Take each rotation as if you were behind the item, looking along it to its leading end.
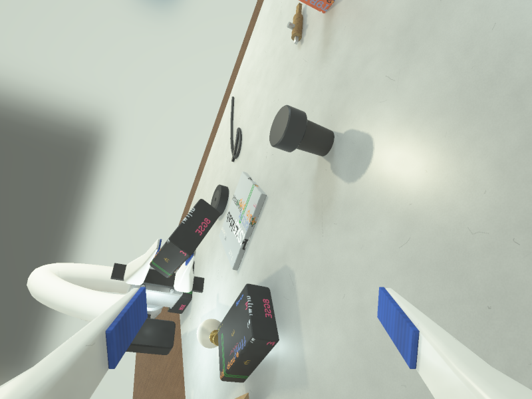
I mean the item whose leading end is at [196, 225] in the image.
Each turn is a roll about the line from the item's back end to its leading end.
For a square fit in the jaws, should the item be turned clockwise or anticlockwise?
clockwise
